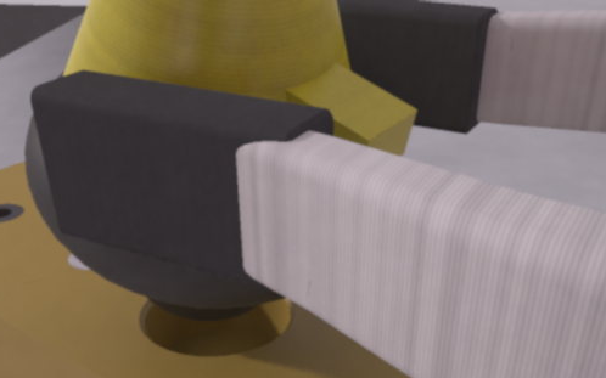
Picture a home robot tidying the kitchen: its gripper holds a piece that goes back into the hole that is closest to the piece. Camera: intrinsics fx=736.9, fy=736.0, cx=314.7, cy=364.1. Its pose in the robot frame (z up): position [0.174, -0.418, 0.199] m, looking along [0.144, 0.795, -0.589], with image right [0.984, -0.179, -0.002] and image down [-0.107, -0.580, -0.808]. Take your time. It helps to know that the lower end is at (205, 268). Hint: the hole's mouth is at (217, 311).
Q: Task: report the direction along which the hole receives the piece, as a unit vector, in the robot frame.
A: [0.00, 0.00, -1.00]
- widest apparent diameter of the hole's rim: 146 px
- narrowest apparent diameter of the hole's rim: 76 px
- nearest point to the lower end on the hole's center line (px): (213, 270)
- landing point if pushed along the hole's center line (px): (209, 308)
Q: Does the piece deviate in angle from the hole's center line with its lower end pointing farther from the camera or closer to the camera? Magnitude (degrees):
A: farther, 17 deg
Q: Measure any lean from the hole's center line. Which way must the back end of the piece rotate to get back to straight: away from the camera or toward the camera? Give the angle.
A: Away from the camera, 17°
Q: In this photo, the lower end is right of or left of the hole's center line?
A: left
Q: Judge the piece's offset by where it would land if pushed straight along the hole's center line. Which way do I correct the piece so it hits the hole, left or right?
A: right
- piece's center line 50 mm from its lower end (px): (219, 11)
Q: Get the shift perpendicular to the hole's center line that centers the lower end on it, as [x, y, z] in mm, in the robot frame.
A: [1.6, -1.4, 0.0]
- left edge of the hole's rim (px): (144, 318)
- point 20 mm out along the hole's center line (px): (209, 218)
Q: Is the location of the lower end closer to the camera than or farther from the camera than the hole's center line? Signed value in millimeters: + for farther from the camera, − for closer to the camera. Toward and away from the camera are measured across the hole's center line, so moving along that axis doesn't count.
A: 1.3
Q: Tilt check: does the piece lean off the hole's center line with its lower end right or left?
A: left
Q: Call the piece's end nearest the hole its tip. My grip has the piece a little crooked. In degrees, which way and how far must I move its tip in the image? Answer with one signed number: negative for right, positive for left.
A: -7°
